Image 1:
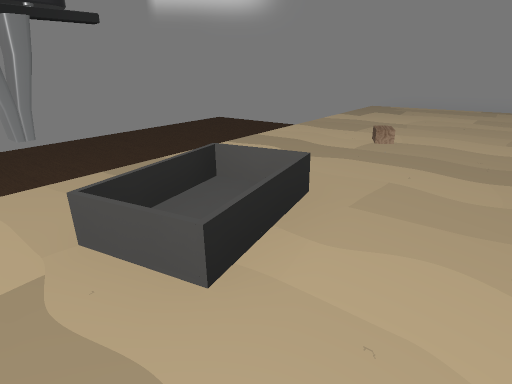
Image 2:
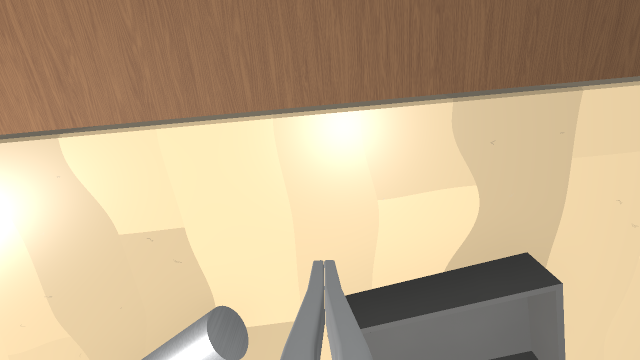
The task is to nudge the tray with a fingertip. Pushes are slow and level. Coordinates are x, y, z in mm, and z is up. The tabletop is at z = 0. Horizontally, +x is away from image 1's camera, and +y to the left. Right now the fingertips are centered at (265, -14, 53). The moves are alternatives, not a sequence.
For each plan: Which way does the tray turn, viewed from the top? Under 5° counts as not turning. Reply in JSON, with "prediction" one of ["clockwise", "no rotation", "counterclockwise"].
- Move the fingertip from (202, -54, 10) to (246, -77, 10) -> {"prediction": "clockwise"}
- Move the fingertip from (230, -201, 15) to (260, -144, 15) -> {"prediction": "no rotation"}
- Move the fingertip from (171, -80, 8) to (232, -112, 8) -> {"prediction": "no rotation"}
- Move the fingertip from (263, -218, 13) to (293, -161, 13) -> {"prediction": "counterclockwise"}
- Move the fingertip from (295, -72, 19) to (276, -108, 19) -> {"prediction": "no rotation"}
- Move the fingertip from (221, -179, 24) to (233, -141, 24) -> {"prediction": "clockwise"}
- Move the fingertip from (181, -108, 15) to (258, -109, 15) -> {"prediction": "clockwise"}
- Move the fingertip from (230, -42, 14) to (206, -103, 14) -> {"prediction": "counterclockwise"}
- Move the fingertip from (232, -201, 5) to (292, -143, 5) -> {"prediction": "counterclockwise"}
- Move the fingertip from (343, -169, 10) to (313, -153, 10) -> {"prediction": "no rotation"}
